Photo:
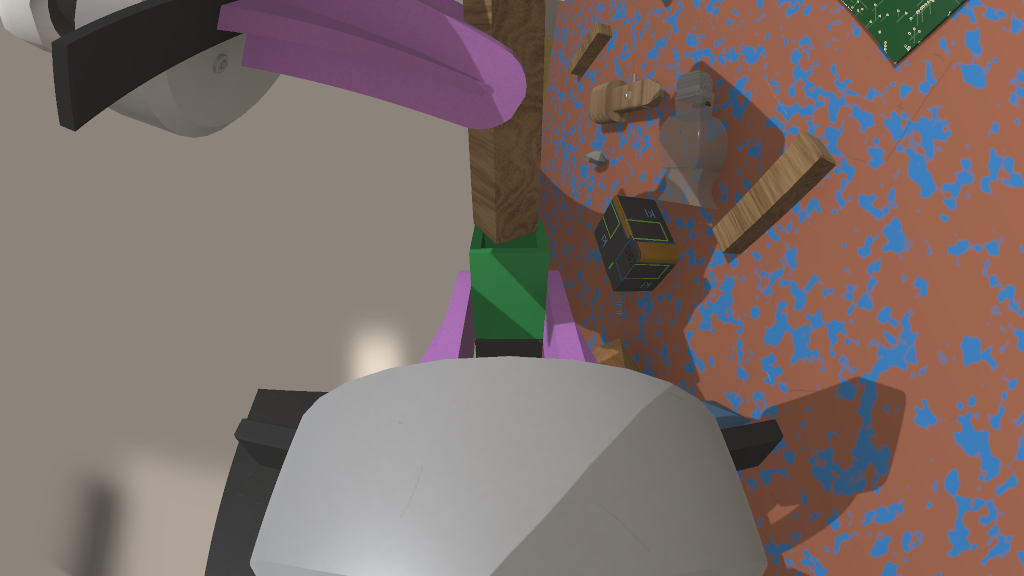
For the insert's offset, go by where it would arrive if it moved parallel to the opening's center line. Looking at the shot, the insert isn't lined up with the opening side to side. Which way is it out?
Left
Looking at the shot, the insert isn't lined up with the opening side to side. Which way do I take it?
Right
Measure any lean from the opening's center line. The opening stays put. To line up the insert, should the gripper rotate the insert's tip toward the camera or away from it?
Rotate the tip 7° toward the camera.
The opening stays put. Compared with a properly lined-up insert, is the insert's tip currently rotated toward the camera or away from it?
The tip is rotated 7° away from the camera.
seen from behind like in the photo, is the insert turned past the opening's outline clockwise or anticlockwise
anticlockwise
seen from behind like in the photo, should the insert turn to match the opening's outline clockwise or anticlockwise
clockwise
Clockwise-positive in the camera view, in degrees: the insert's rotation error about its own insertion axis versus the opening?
-31°
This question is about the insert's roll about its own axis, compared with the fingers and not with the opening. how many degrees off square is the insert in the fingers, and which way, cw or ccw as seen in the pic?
32° ccw
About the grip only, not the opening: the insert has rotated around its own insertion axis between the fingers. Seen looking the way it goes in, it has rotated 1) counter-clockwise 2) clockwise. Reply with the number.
1
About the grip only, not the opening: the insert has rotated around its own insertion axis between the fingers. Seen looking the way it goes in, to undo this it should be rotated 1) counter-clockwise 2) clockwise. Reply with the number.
2
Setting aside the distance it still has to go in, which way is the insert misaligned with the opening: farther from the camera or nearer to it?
Farther
